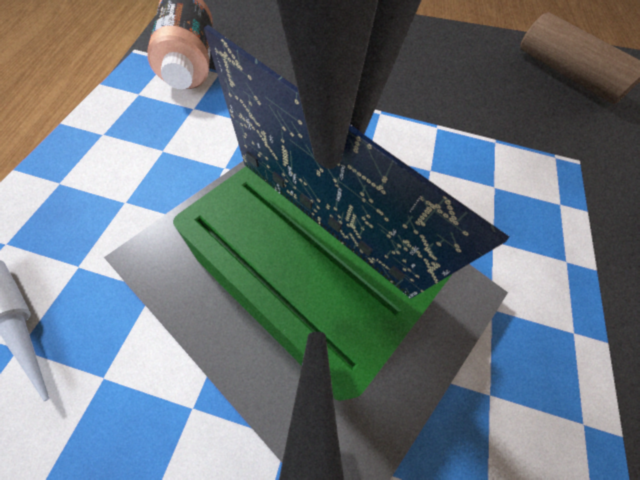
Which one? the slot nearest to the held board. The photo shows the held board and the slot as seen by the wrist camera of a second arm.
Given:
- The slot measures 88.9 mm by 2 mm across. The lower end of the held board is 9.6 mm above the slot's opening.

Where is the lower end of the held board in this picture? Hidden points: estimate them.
(323, 226)
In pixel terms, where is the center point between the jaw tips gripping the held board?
(337, 153)
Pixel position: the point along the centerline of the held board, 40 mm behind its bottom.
(331, 170)
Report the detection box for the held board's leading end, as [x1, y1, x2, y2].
[248, 165, 408, 295]
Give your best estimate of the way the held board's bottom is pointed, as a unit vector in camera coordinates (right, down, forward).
[-0.05, 0.36, 0.93]
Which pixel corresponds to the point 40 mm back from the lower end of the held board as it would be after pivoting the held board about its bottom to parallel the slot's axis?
(333, 157)
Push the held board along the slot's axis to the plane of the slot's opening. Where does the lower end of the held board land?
(321, 237)
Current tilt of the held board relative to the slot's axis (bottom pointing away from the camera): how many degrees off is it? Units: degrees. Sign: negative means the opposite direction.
7.2
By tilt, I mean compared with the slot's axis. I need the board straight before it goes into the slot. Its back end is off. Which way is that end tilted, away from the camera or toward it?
Toward the camera.
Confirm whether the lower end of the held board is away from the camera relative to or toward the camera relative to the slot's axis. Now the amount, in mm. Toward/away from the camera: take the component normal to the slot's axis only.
Away, 2.8 mm
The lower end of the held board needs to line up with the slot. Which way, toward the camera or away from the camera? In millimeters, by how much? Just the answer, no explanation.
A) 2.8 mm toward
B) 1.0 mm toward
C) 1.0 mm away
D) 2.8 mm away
A
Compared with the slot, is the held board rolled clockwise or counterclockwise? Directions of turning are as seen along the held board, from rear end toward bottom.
Counterclockwise
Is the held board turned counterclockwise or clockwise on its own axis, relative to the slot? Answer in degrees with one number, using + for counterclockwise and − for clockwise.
2.2
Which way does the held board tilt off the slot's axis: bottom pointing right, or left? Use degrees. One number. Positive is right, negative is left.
0.1
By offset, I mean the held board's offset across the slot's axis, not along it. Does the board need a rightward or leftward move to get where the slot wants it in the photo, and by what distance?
Leftward, 2.8 mm
